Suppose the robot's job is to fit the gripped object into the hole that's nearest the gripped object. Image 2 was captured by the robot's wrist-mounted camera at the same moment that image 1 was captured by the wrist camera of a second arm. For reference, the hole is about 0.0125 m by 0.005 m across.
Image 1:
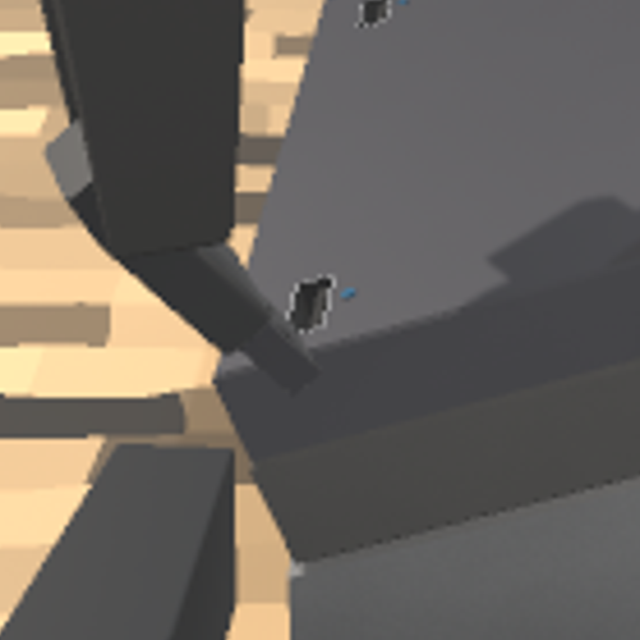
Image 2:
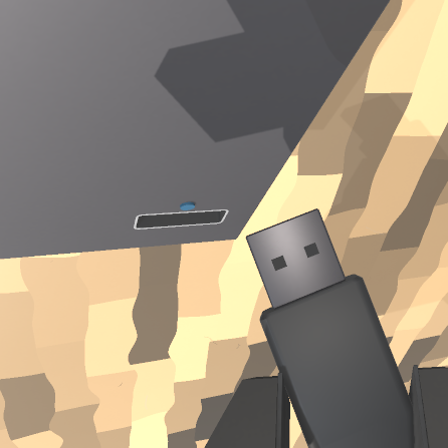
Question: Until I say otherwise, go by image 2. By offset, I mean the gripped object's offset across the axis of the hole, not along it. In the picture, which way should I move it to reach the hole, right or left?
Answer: left
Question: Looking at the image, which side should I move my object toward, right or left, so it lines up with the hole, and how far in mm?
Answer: Left, 14.7 mm
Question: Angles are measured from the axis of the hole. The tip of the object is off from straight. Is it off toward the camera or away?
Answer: toward
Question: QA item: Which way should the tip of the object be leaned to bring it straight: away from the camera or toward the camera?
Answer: The tip should be leaned 17.4° away from the camera.
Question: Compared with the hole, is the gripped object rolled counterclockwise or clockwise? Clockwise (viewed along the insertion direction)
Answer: Counterclockwise
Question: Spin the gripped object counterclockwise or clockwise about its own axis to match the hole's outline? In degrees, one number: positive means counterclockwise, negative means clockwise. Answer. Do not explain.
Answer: -21.5
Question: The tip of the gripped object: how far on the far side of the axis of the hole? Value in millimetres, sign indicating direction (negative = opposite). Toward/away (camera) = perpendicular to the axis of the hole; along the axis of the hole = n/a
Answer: +3.8
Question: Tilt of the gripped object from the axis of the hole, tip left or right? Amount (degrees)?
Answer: Left, 11.7°
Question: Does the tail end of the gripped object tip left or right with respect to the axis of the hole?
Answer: Right
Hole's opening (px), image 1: [309, 305]
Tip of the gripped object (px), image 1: [292, 359]
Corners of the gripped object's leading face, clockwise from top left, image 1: [263, 344], [291, 320], [323, 373], [293, 399]
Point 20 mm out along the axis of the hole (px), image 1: [251, 174]
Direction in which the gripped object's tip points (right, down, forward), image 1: [0.49, 0.61, 0.62]
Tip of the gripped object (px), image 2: [281, 222]
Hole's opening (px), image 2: [181, 219]
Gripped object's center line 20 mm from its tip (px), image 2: [328, 341]
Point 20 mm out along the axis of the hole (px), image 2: [198, 356]
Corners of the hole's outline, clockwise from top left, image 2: [138, 215], [227, 210], [220, 222], [135, 228]
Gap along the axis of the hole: 1.7 mm
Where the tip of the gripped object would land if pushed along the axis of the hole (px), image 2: [279, 211]
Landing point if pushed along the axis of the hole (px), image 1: [297, 370]
